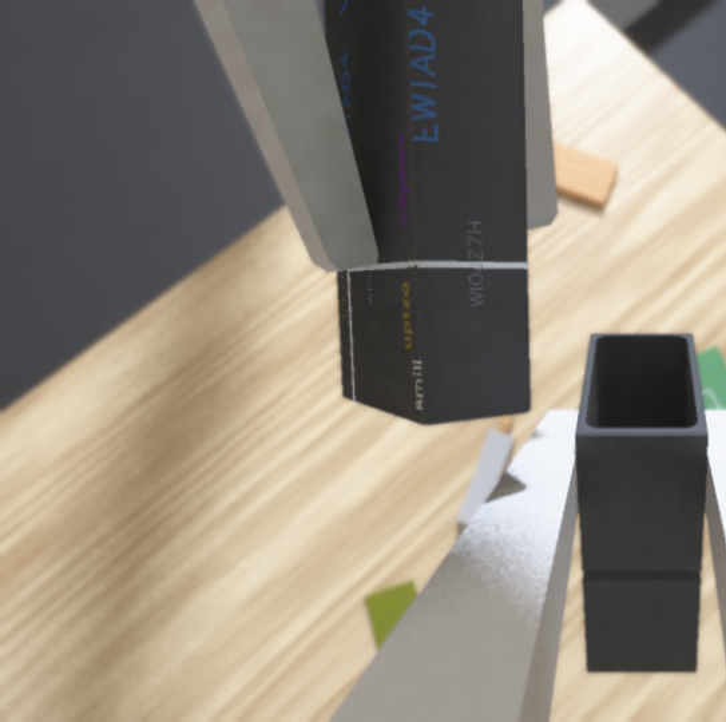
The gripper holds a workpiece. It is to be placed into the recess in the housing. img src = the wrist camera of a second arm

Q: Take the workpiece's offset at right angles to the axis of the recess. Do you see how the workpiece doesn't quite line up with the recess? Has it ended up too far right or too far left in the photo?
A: It's ended up too far left.

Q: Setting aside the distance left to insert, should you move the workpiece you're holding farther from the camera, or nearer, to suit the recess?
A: Farther

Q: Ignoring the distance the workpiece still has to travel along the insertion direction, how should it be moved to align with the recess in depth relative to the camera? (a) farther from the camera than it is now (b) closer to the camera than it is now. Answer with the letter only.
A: a

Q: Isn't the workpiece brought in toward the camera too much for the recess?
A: Yes

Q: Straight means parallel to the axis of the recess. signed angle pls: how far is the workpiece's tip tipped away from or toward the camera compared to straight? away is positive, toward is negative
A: -21°

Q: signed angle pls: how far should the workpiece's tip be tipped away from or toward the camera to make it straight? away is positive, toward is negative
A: +21°

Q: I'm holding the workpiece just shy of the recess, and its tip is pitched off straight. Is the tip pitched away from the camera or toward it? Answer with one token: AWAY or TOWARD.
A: TOWARD
